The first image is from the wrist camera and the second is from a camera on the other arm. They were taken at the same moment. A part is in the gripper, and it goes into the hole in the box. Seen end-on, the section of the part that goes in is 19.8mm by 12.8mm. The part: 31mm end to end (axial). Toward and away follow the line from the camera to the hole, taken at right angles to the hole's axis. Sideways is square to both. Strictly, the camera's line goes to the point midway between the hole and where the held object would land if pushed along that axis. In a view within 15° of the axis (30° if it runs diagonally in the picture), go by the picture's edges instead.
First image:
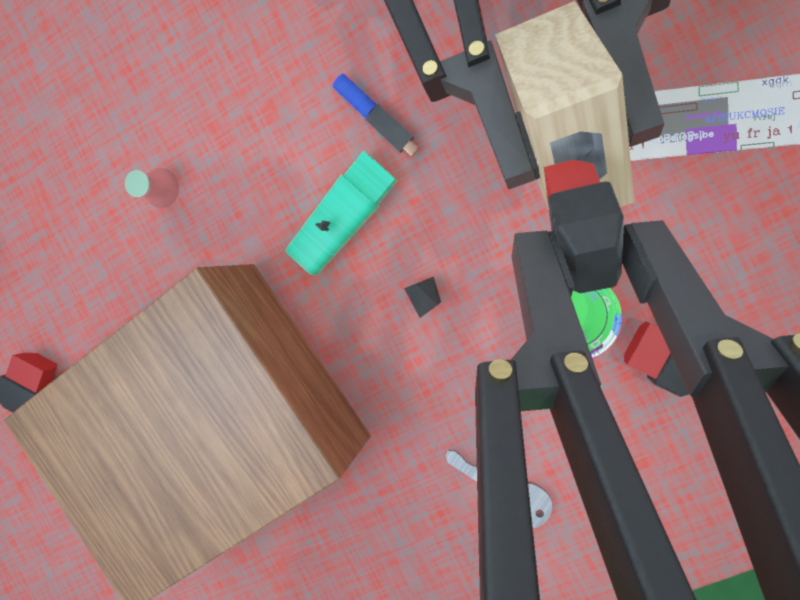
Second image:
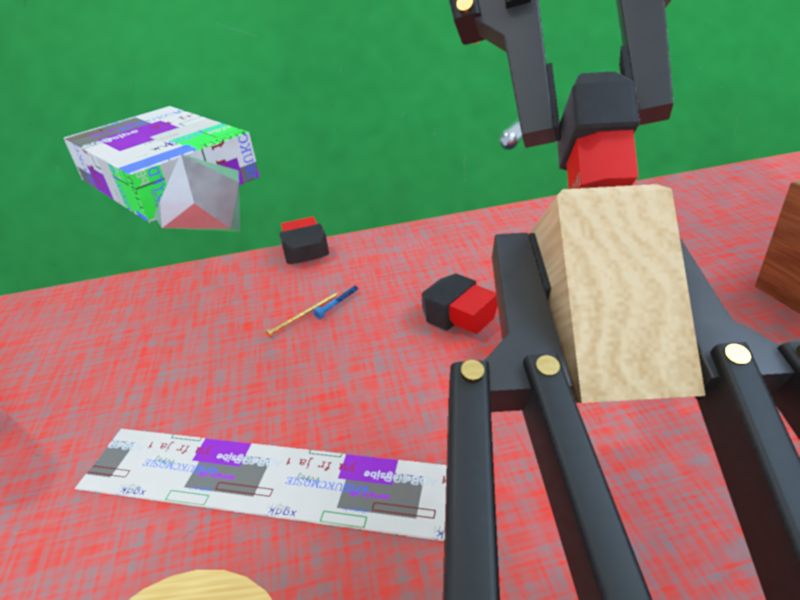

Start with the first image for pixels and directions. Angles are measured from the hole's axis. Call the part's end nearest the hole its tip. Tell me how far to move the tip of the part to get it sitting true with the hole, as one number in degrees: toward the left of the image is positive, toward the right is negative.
3°
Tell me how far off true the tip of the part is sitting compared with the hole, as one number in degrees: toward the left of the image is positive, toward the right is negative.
-3°
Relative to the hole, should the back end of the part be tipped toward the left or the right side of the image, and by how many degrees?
Toward the right side, 3 degrees
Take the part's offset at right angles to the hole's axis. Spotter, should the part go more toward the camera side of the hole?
Yes
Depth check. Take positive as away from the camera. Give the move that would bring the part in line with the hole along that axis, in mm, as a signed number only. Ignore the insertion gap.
-1.4
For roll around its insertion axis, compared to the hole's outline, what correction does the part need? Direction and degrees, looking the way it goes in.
Counterclockwise 5°
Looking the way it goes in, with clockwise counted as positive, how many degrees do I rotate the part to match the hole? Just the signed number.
-5
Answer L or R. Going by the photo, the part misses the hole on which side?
L
